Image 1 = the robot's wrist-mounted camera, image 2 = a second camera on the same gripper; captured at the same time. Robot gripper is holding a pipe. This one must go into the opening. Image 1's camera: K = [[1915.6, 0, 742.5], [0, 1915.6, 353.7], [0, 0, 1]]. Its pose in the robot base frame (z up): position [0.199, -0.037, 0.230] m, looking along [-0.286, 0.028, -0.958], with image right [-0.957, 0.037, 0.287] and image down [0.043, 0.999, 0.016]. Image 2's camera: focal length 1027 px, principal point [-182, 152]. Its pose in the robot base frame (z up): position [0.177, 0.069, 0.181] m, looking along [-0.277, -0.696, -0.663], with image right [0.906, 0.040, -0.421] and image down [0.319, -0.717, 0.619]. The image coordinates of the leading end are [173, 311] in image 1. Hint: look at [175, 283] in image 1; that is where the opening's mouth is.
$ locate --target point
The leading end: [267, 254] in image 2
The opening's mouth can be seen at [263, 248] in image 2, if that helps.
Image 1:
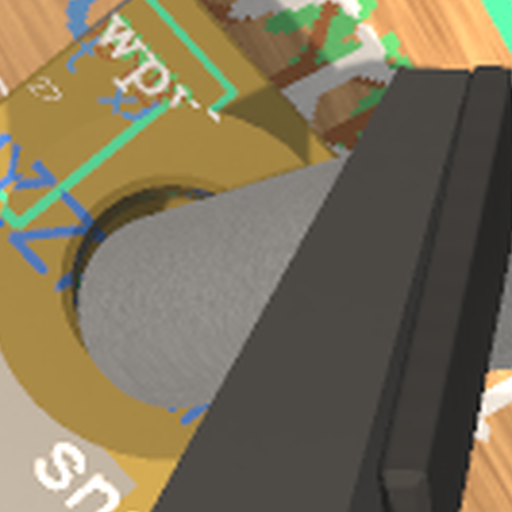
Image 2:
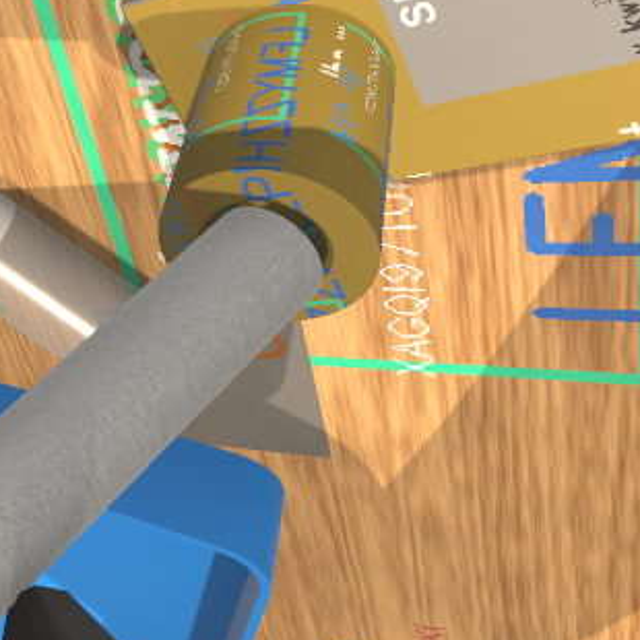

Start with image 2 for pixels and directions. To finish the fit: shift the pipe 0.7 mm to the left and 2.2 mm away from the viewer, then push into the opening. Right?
No. Swing the pipe's back end 24° to the right, pivoting on its leading end. Then make that move, and guide it straight in.
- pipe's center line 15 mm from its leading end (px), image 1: [257, 293]
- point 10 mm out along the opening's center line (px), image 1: [176, 281]
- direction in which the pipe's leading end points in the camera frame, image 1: [-0.64, 0.07, 0.76]
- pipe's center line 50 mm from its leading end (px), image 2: [29, 482]
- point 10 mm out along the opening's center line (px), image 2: [253, 298]
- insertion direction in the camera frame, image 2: [0.42, -0.62, 0.66]
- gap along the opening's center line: 3.3 mm
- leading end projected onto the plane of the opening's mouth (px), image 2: [271, 238]
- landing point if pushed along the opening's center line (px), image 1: [173, 311]

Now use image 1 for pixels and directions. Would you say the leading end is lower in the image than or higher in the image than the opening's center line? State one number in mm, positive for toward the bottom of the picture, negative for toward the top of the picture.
2.3

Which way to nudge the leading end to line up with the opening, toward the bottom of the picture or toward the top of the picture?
up

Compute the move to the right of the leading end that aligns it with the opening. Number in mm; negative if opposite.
0.2

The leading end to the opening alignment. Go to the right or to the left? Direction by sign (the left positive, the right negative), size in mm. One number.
-0.2
